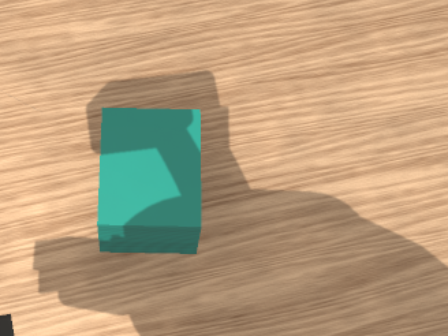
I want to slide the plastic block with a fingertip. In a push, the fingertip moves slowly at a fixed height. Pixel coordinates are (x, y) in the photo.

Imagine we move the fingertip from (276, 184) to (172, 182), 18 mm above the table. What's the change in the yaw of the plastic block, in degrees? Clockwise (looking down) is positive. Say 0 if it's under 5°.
0
